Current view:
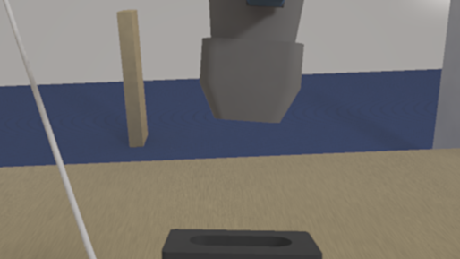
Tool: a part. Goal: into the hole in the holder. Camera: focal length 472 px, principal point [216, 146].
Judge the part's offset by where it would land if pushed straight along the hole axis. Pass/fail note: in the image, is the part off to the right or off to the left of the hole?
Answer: Off to the right
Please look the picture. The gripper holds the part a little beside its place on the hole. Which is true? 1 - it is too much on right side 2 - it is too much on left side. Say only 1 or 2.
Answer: 1
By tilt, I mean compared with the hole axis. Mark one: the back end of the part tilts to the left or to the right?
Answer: right
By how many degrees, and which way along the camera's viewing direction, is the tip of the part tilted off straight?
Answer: 2° away from the camera
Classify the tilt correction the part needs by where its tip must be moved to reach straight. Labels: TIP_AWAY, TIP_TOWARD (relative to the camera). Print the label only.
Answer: TIP_TOWARD
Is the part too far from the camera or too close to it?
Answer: Too far from the camera, by 1.8 mm.
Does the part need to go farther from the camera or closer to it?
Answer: Closer to the camera, by 1.8 mm.
